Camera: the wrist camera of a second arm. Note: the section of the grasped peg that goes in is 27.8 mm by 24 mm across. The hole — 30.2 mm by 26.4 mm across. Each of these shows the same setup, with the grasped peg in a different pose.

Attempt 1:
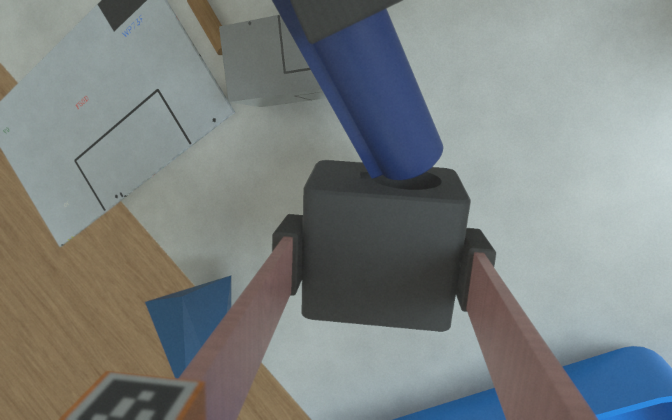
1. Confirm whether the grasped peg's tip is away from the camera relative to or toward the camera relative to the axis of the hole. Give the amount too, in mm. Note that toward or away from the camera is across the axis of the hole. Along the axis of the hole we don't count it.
1 mm toward
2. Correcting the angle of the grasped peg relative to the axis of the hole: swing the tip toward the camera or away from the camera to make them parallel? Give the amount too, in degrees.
23° toward
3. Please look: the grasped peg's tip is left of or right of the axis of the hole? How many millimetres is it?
2 mm right
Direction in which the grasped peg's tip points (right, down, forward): [0.45, 0.69, 0.57]

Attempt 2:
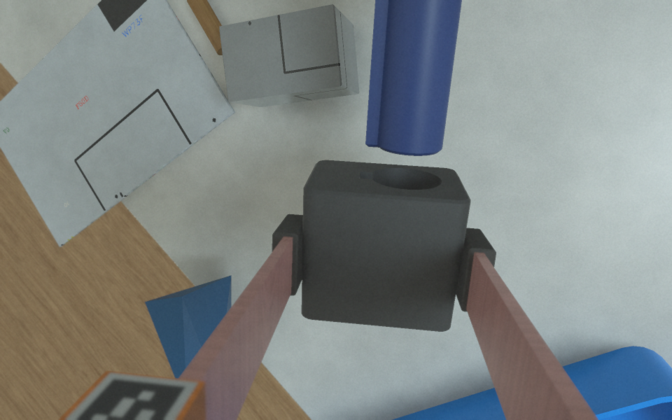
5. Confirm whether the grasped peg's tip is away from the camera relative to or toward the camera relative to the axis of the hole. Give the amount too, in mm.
1 mm away
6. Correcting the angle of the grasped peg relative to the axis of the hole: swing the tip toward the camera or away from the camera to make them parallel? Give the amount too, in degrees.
0°
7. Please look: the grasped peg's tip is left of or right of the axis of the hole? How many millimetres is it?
0 mm
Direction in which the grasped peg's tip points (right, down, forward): [-0.04, 0.93, 0.37]

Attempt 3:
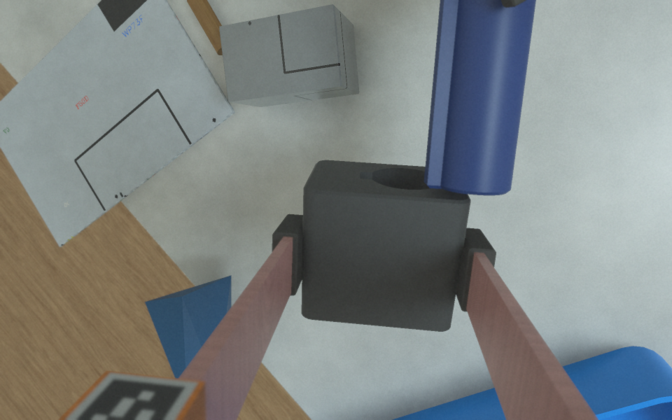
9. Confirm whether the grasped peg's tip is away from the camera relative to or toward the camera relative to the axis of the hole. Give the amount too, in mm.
13 mm toward
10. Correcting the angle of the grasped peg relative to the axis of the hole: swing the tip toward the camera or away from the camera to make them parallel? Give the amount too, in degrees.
8° away
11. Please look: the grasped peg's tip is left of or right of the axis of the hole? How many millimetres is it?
23 mm right
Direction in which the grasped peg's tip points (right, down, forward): [-0.04, 0.97, 0.23]

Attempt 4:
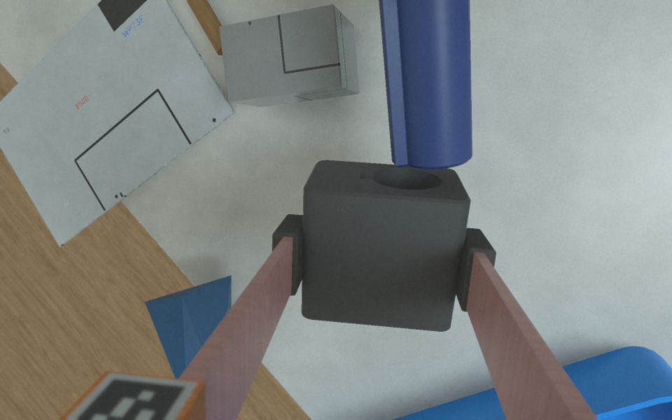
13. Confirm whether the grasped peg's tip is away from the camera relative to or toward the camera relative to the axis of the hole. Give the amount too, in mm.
3 mm toward
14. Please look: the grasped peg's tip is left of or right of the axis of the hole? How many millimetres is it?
11 mm right
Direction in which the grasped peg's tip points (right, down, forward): [0.12, 0.93, 0.35]

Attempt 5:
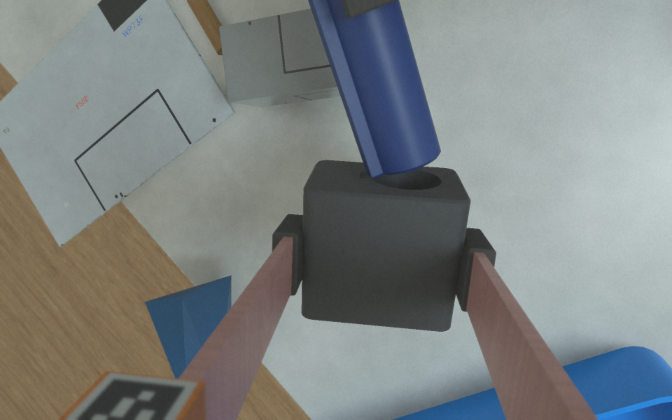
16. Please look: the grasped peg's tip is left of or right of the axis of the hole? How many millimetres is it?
1 mm right
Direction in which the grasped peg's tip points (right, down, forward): [0.33, 0.89, 0.31]

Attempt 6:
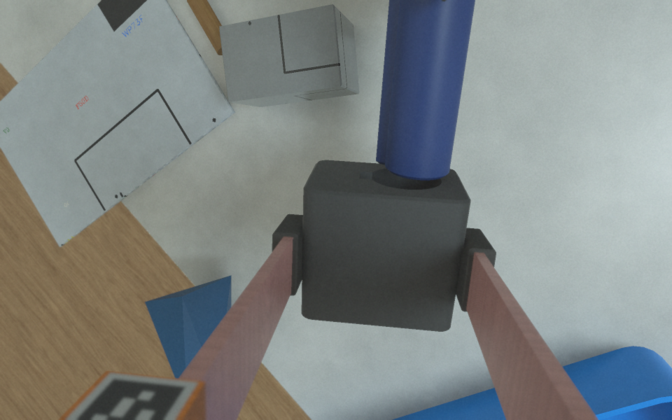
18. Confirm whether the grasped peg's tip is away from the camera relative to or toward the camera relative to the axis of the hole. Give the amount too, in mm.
3 mm away
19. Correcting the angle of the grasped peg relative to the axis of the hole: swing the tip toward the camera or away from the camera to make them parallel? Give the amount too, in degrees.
2° toward
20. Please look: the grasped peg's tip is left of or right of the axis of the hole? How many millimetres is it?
4 mm right
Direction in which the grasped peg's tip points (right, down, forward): [-0.05, 0.92, 0.40]

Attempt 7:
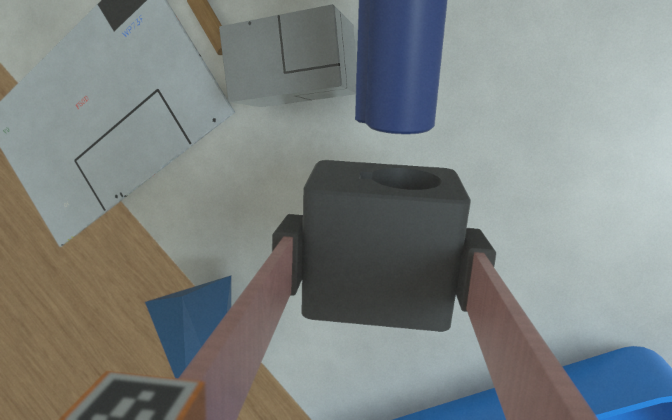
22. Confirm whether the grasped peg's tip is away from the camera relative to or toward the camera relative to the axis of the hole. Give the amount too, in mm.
4 mm toward
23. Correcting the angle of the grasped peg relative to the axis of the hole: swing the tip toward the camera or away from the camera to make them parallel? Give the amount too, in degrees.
2° toward
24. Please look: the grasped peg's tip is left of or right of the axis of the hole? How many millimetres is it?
4 mm left
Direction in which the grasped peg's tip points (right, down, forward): [-0.02, 0.92, 0.40]
